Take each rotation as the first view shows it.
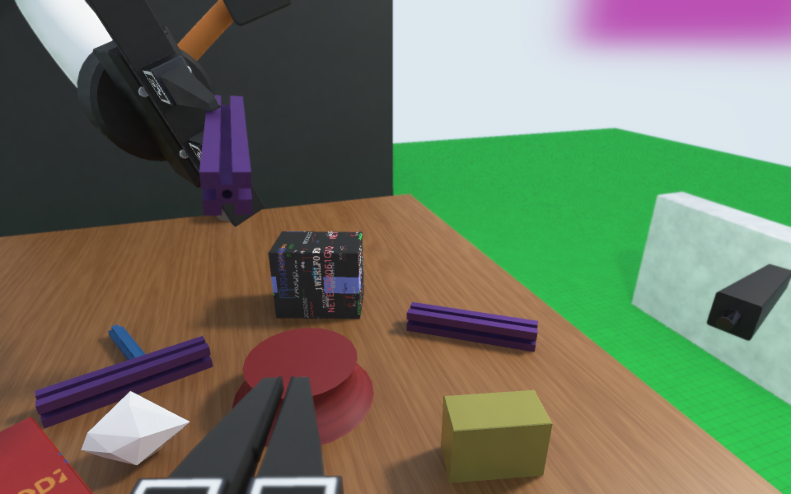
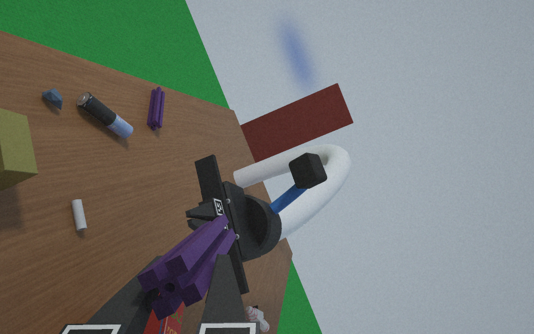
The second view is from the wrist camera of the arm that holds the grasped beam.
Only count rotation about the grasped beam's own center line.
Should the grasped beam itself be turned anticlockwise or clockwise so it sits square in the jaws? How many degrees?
anticlockwise, 25 degrees
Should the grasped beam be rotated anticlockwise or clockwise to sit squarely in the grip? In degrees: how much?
anticlockwise, 25 degrees
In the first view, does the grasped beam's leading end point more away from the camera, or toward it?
toward
